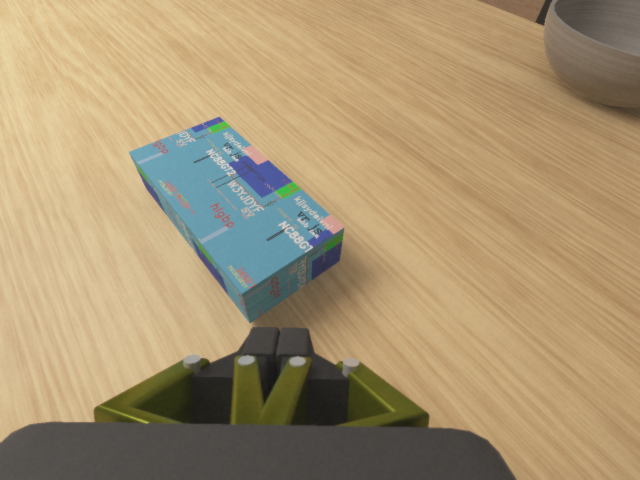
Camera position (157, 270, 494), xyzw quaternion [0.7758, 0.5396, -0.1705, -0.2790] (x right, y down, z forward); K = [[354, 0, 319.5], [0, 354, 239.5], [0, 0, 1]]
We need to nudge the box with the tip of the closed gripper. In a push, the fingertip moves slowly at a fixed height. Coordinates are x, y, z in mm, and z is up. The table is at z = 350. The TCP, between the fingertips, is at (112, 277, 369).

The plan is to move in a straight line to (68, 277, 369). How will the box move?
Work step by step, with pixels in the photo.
The push goes from (279, 357) to (250, 262).
In the photo, it goes mostly up.
The center of mass is at (232, 205). Projected to the push's height, it's at (230, 197).
The push's line passes through the center of mass.
Pushing up, through the center of mass, slides it with almost no turn.
Answer: It slides along with almost no turn.

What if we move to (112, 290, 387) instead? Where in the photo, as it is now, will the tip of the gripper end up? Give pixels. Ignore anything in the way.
(313, 323)

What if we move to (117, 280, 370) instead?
(292, 366)

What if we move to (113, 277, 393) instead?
(277, 333)

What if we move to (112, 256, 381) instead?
(212, 367)

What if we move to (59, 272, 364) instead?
(235, 255)
